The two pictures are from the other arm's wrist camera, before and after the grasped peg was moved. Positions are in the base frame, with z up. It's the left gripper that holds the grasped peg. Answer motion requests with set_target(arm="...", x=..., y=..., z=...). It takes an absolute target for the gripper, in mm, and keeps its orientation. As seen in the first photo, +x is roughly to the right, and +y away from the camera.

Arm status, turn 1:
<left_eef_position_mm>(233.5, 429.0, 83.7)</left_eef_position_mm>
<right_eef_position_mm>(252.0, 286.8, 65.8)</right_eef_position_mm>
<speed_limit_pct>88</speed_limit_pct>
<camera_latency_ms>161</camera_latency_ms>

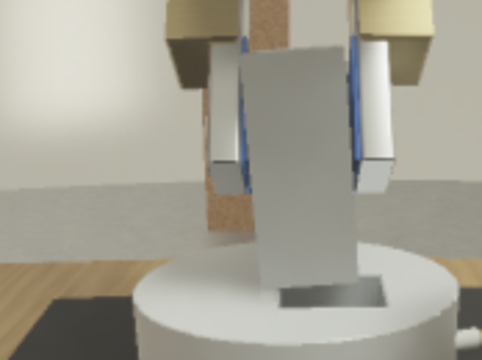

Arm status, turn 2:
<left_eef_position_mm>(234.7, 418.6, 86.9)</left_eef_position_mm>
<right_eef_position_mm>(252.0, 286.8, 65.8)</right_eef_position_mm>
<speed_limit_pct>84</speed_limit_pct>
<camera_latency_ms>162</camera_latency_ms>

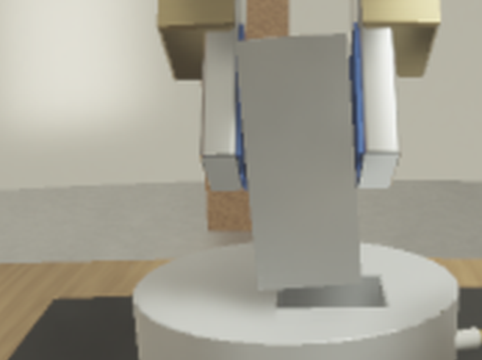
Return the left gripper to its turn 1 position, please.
set_target(arm="left", x=233.5, y=429.0, z=83.7)
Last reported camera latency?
162 ms
